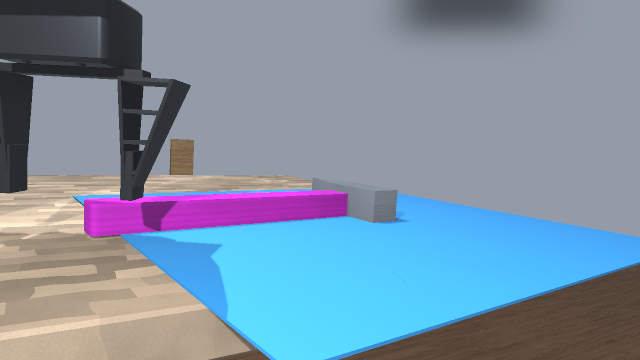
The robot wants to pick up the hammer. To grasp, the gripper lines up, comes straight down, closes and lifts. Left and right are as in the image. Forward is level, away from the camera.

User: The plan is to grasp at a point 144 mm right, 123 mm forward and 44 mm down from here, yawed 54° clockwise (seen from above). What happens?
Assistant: A finger hits the table on the way in.
